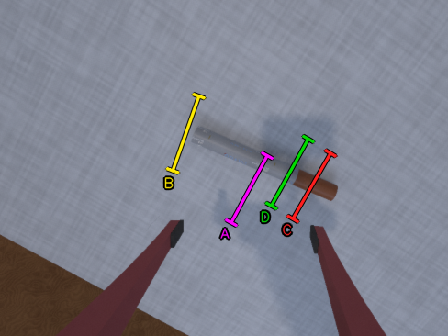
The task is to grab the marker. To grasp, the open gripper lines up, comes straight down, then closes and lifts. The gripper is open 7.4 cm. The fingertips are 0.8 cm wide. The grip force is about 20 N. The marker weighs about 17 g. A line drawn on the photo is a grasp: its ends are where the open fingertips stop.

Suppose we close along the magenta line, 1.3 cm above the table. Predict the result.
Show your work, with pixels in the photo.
Open fingertips: (231, 222) and (267, 155)
Way in: clear.
The fingers overlap it by 0.3 cm from their tips.
They only catch its edge, so the first finger pushes it aside.
Answer: A finger catches its edge, and pushes it aside.
